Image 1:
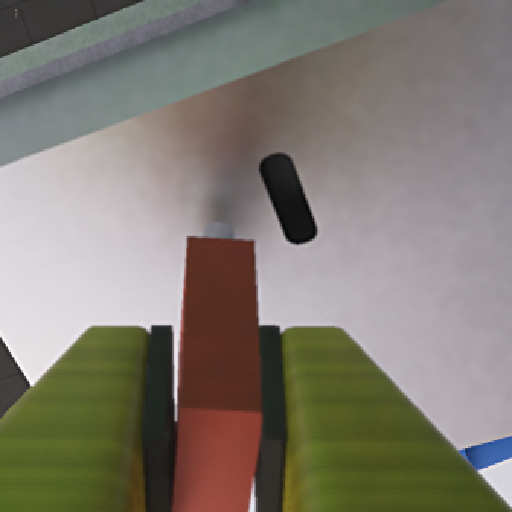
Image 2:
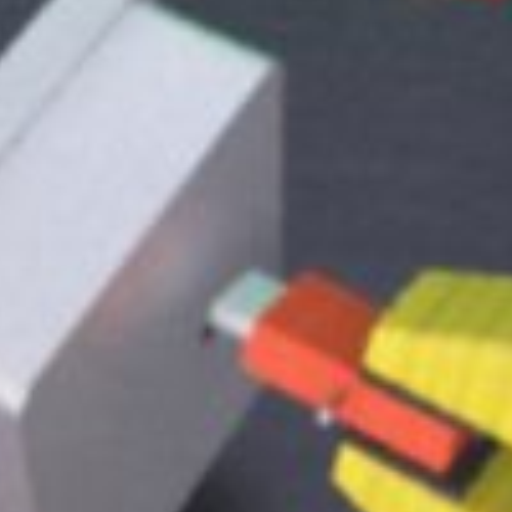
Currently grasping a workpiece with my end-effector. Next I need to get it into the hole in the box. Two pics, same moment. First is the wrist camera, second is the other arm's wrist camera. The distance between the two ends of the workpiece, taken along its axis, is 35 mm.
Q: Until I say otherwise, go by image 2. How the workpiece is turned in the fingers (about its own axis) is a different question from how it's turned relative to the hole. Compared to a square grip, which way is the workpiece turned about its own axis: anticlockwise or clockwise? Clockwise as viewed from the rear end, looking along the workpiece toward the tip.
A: Clockwise
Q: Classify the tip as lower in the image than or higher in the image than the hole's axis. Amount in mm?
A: 2 mm higher
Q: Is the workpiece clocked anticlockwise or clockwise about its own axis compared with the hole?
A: Clockwise
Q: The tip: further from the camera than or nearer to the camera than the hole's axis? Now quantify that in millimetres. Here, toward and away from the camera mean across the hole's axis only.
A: 11 mm nearer
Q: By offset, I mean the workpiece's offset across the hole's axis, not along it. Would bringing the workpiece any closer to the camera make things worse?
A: Yes
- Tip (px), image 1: (215, 265)
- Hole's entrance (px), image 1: (288, 200)
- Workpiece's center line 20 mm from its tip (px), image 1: (215, 371)
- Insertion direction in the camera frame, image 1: [0.02, -0.65, 0.76]
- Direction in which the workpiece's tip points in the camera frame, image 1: [0.02, -0.65, 0.76]
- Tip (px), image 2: (231, 295)
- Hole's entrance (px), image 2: (224, 309)
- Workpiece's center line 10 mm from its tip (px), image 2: (296, 329)
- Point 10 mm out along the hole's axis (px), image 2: (287, 342)
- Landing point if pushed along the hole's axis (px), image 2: (210, 284)
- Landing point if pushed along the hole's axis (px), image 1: (215, 250)
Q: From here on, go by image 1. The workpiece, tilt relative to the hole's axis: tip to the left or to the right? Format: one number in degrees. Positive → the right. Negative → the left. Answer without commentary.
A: 0
